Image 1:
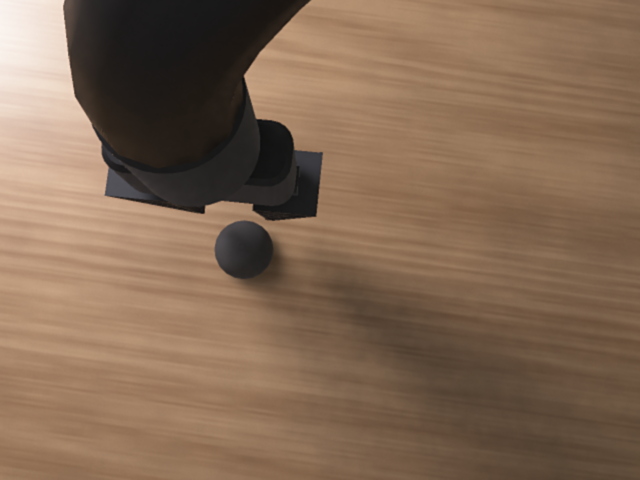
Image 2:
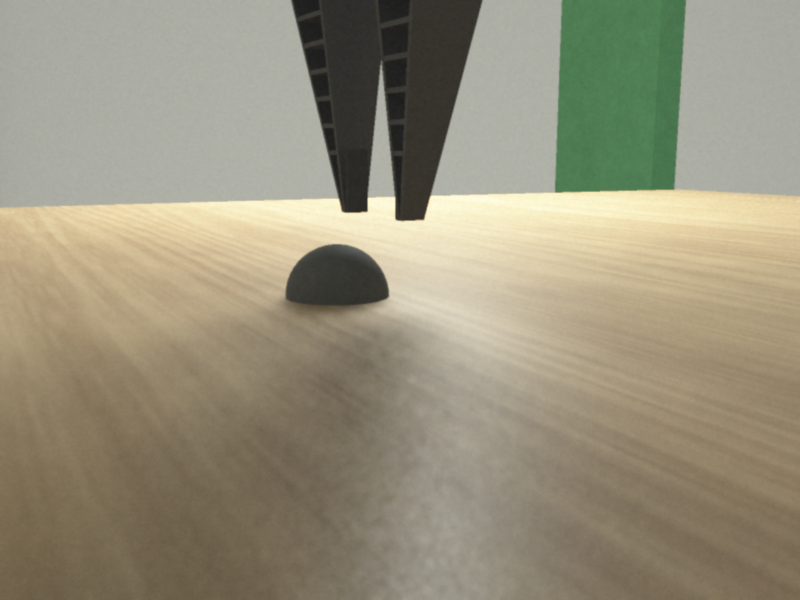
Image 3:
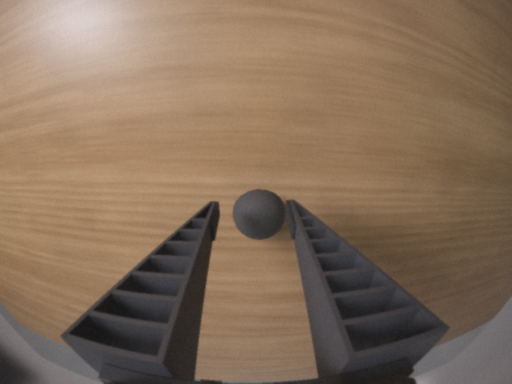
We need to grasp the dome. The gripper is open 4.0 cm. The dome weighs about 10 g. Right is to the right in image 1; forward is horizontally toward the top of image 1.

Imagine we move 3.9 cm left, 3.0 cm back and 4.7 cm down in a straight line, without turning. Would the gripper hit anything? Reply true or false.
true
